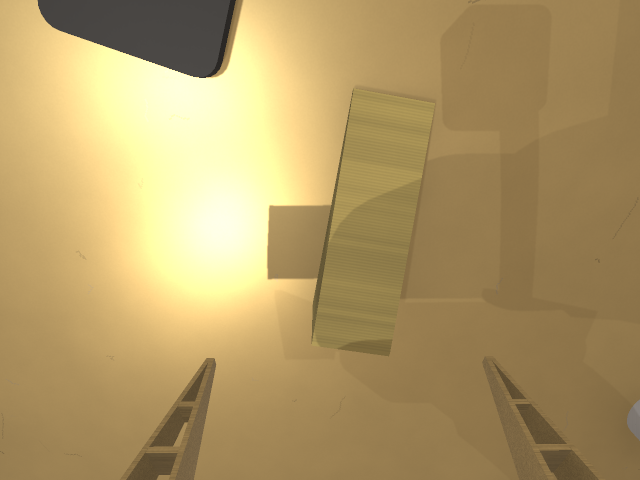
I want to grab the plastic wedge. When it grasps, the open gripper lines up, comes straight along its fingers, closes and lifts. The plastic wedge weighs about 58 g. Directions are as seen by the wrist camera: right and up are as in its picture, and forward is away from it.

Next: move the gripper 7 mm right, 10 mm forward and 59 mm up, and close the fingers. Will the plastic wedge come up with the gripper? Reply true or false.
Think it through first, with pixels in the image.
Open fingertips: (240, 203) and (491, 201)
Their height above the table: 23 mm
Way in: clear.
Between the pads: nothing. They close 6 mm short of it.
Answer: false

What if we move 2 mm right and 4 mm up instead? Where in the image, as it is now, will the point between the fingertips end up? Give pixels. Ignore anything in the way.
(354, 349)

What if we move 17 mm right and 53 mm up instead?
(394, 215)

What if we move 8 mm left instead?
(327, 360)

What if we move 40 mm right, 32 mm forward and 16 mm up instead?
(433, 303)

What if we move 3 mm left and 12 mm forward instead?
(338, 349)

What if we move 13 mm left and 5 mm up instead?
(314, 345)

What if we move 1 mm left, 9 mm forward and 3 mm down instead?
(344, 361)

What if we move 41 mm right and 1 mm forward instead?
(459, 359)
